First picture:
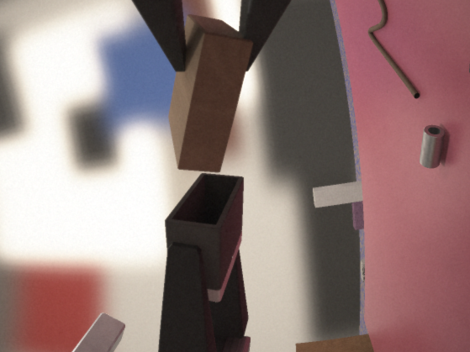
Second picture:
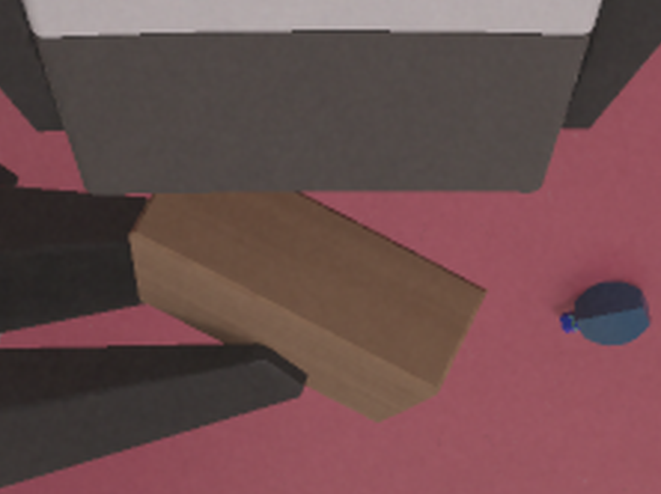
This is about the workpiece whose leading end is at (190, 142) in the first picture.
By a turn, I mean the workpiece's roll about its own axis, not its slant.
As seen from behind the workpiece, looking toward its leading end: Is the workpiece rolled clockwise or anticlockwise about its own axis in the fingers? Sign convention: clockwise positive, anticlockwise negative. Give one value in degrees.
-10.7
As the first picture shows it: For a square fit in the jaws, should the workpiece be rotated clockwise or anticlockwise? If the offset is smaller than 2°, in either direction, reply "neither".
Clockwise
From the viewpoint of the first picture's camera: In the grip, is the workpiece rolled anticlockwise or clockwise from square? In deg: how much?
Anticlockwise, 10.7°
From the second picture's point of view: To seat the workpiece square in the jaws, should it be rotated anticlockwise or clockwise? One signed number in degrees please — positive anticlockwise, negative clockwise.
10.7
